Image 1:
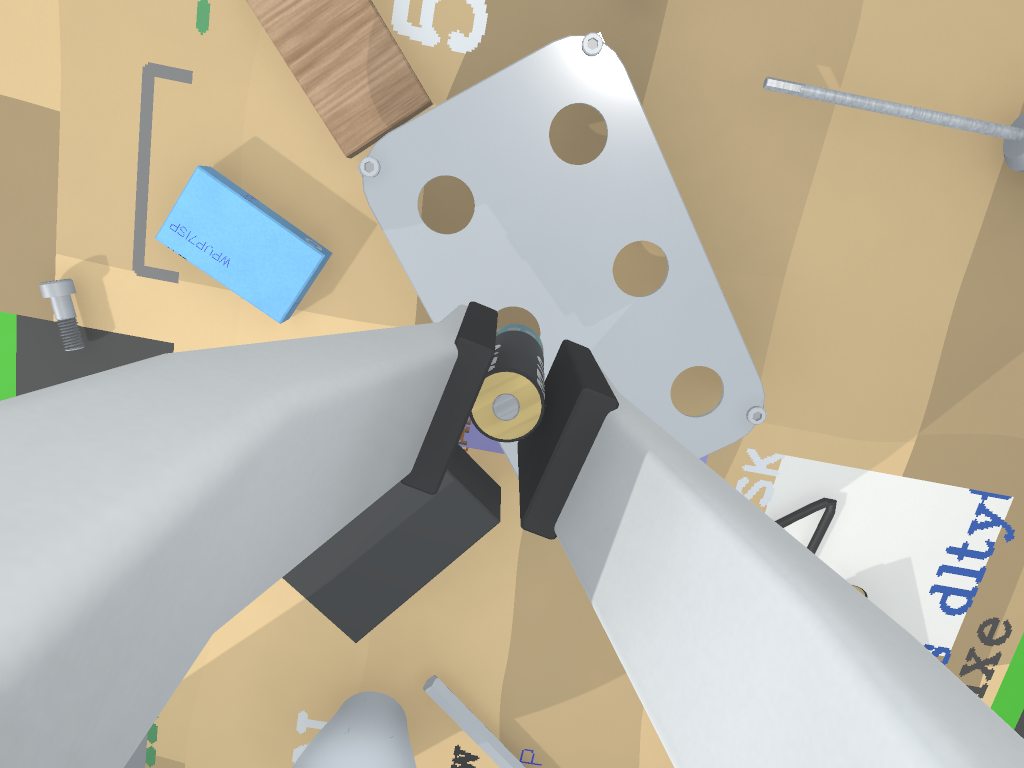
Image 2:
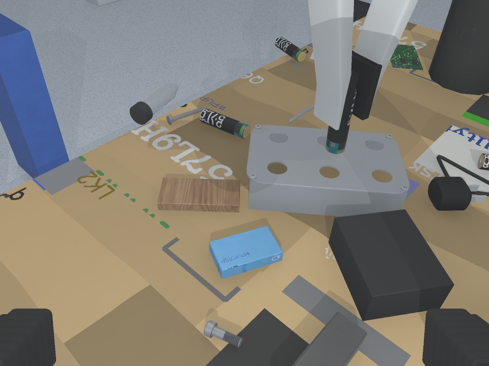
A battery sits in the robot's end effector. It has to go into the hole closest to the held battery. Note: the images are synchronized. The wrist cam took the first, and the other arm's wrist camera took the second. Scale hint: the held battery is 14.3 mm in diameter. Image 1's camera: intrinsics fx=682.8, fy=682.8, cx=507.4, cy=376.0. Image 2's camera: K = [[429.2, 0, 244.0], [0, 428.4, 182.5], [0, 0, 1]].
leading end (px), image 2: x=335, y=148
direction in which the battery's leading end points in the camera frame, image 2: [0.00, 0.73, 0.69]
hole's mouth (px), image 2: x=329, y=171
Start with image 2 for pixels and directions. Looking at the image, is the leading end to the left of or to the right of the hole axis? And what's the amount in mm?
right, 0.3 mm
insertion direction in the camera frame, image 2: [-0.03, 0.75, 0.67]
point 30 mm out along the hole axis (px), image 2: x=336, y=140
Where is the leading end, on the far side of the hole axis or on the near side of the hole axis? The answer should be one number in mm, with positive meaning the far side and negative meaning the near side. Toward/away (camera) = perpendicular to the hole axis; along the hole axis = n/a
0.4
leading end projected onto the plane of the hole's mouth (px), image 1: x=514, y=334
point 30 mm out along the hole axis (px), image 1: x=513, y=357
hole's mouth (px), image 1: x=512, y=333
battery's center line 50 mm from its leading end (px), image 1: x=506, y=406
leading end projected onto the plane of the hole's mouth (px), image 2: x=330, y=171
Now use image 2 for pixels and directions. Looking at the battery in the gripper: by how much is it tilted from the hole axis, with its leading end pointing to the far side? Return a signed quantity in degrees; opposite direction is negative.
2.1
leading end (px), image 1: x=515, y=351
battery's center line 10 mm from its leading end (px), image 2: x=337, y=137
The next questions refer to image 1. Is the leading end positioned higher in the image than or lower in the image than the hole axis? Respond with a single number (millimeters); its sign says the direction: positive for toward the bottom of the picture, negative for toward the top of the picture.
0.2
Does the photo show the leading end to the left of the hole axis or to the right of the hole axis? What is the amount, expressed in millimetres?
right, 0.5 mm
